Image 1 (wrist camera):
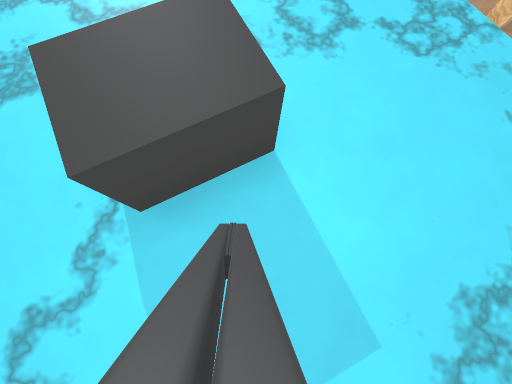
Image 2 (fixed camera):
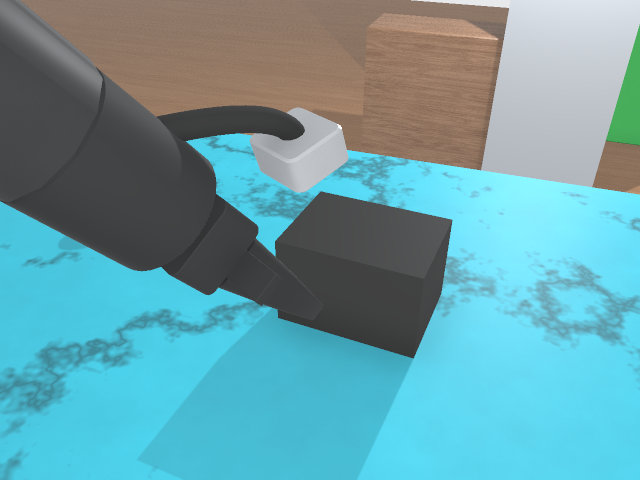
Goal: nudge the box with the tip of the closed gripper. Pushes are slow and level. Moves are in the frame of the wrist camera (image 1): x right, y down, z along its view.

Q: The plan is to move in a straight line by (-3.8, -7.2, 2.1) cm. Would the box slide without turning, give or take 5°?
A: Yes

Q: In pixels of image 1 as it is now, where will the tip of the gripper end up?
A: (171, 102)
